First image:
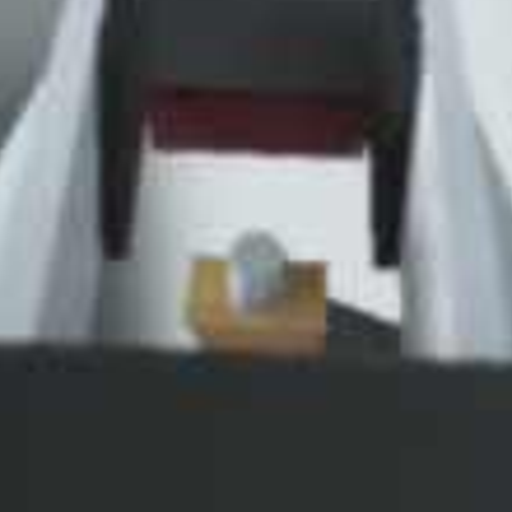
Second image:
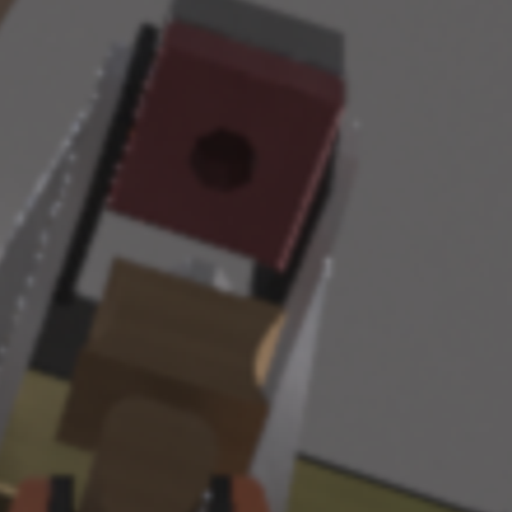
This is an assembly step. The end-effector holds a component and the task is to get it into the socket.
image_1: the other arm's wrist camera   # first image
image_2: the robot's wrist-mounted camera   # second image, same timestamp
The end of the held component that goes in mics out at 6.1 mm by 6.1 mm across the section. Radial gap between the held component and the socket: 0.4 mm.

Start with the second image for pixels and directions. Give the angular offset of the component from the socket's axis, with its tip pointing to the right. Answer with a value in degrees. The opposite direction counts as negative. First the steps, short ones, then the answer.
Tip at (196, 289)
30 mm back along its center line: (153, 456)
If it were straight, that would be at (170, 463)
The difference has a component of 17.8 px to the left
At about 12.97 px/mm, that's 17.8 / 12.97 = 1.4 mm
Its rear end leans asin(1.4 / 30) = 3° that way, so its tip points to the right
Answer: 3

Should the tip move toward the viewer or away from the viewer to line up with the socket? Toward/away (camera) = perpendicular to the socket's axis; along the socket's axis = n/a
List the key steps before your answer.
The second image: tip at (196, 289), socket at (223, 160)
The first image: tip at (256, 253), socket at (259, 76)
Let g be the gap along the axis, d the offset away from the second image's camera, and s the offset to the right in the second image
s ≈ -0.9 mm
In the second image it looks 11.8 mm out along the axis: 0.39 g + 0.92 d = 11.8
In the first image it looks 18.9 mm out along the axis: 0.64 g + 0.75 d - 0.15 s = 18.9
Solving: g = 28.4 mm, d = 0.8 mm
Answer: toward

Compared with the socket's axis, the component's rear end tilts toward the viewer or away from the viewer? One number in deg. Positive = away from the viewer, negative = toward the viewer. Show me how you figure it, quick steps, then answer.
If it were straight, the component would be seen about 27° from end-on
It's seen about 26° from end-on
Its rear end leans 27 - 26 = 1° toward the viewer, so its tip points away from the viewer
Answer: -1
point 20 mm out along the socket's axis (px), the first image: (253, 199)
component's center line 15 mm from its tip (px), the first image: (258, 328)
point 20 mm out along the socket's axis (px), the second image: (212, 242)
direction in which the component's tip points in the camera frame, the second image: [0.13, -0.36, 0.92]
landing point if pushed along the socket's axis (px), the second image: (213, 167)
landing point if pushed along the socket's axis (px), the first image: (266, 85)

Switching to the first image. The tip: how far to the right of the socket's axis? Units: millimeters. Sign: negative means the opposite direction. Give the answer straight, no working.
0.7
